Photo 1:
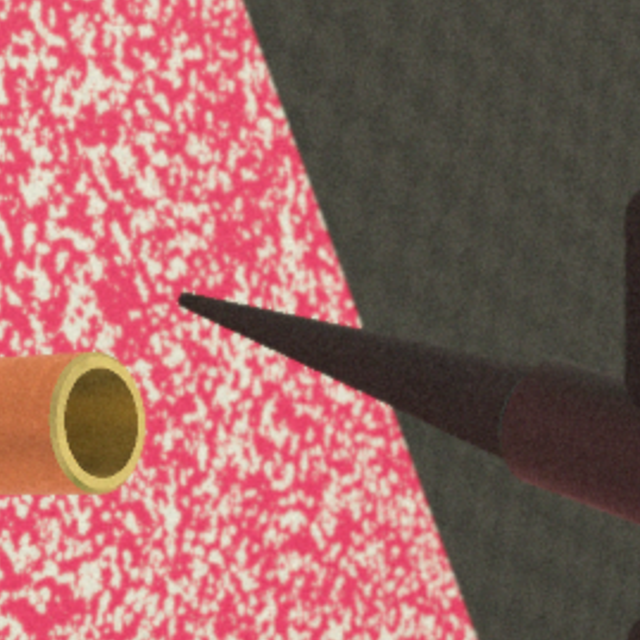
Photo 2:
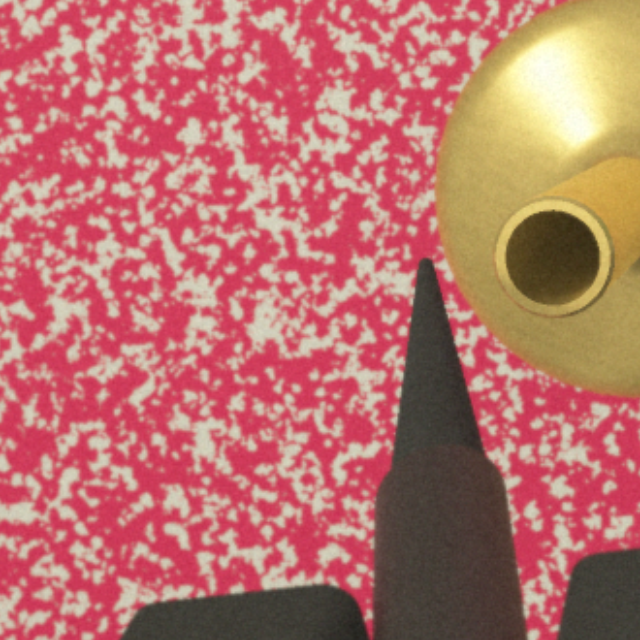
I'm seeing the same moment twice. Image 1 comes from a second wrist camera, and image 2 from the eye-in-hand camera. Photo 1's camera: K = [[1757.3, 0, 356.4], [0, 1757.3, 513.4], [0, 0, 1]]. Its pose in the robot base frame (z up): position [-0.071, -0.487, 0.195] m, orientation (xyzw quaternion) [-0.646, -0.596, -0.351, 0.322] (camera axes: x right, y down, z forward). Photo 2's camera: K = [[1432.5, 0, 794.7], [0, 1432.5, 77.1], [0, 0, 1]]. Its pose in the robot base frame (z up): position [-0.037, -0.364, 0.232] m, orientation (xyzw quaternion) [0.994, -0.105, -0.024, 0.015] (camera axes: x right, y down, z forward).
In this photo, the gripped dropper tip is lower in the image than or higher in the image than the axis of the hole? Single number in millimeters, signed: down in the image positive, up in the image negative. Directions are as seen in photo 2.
-0.5
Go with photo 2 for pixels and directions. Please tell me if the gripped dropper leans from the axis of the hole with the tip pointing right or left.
left
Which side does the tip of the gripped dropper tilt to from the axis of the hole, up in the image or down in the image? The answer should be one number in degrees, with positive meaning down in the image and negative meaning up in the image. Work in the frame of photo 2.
-12
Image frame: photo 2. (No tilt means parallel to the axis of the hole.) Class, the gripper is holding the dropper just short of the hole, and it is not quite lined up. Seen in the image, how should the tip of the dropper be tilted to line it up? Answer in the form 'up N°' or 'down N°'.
down 12°
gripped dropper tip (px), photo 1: (184, 299)
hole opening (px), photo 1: (102, 422)
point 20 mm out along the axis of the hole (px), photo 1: (304, 416)
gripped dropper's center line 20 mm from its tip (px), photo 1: (342, 353)
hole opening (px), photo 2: (552, 257)
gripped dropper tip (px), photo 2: (425, 264)
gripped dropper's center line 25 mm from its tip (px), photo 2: (434, 391)
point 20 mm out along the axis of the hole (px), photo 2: (499, 297)
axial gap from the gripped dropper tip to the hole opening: 7.1 mm
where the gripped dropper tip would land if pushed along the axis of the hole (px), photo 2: (448, 252)
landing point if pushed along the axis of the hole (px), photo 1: (116, 305)
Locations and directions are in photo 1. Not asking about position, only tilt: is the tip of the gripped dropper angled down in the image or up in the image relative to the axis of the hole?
up
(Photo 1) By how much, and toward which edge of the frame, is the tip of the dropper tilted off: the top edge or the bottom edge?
14° toward the top edge
